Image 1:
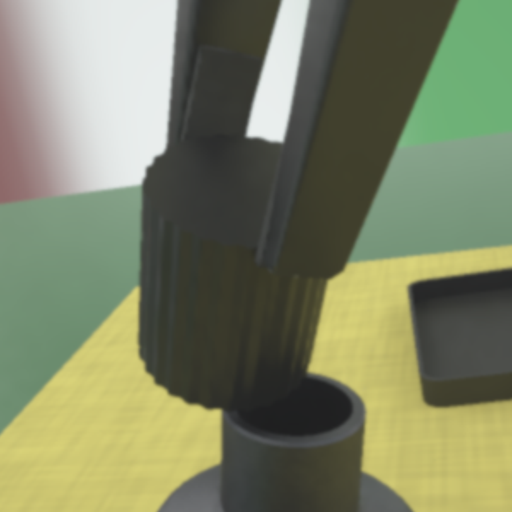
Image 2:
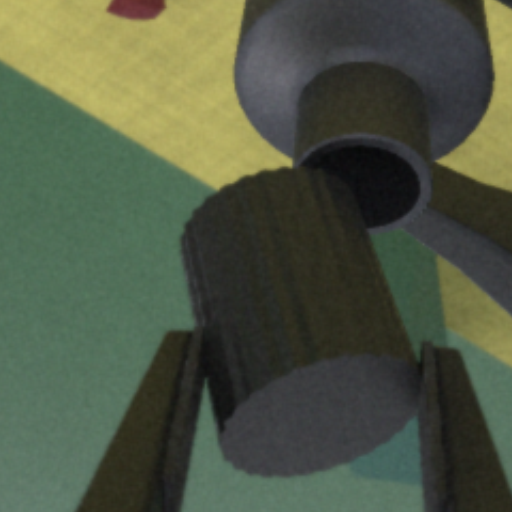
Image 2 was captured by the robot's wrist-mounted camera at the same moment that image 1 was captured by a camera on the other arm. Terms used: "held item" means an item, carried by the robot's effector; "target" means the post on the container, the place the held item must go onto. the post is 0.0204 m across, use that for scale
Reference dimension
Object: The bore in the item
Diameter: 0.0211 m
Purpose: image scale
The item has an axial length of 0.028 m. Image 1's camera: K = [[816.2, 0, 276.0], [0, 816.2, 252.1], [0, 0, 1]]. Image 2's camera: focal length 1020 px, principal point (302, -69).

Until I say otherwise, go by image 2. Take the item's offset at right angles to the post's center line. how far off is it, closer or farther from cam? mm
farther, 5.0 mm
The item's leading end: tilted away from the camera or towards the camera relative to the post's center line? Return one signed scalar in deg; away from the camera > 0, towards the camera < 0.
-3.2
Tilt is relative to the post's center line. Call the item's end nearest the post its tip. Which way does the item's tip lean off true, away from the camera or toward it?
Toward
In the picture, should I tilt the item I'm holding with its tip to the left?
No
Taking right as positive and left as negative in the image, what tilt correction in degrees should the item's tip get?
18.3°
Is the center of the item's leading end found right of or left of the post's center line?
left
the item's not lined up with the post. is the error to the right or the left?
to the left
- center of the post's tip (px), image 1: (293, 403)
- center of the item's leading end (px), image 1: (225, 345)
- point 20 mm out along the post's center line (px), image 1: (299, 270)
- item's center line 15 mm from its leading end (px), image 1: (234, 267)
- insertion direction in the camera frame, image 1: [-0.03, 0.94, 0.34]
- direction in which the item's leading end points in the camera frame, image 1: [-0.12, 0.78, 0.61]
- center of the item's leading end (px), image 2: (269, 229)
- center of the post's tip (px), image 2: (361, 188)
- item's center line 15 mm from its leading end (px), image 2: (296, 321)
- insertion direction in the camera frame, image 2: [0.06, -0.54, 0.84]
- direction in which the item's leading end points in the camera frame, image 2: [-0.26, -0.57, 0.78]
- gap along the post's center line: 4.3 mm
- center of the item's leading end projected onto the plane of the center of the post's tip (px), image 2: (272, 206)
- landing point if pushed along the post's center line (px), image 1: (225, 370)
